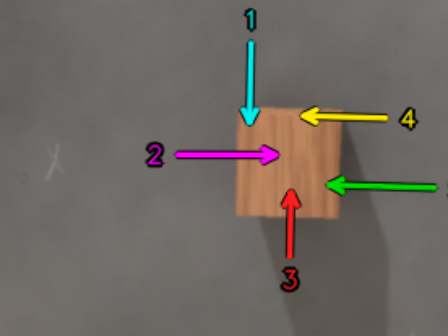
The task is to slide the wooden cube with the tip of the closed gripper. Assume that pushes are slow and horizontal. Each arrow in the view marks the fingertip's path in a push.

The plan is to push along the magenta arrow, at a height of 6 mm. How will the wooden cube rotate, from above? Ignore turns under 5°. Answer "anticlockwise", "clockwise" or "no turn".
no turn
